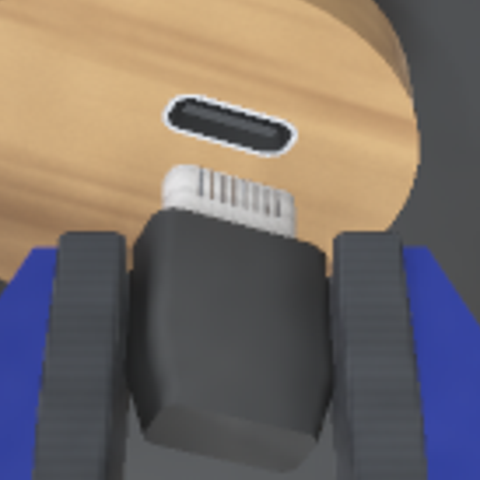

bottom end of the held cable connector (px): (229, 190)
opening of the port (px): (230, 125)
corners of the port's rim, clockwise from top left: (180, 93), (298, 128), (278, 156), (162, 123)
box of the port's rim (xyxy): [162, 93, 298, 156]
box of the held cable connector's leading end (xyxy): [157, 158, 301, 221]
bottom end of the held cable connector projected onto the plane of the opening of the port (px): (229, 104)
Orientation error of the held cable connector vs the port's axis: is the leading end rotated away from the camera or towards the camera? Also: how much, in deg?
0°
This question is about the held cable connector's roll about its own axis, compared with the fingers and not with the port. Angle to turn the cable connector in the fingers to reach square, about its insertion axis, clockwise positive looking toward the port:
-23°
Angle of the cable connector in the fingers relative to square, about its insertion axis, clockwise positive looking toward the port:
+23°
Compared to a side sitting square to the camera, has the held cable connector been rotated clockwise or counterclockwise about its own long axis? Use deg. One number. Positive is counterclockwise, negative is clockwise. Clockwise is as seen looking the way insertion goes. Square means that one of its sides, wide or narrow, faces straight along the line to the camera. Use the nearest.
-24
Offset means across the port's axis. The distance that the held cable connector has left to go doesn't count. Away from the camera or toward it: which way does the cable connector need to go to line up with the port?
away
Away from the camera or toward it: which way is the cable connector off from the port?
toward
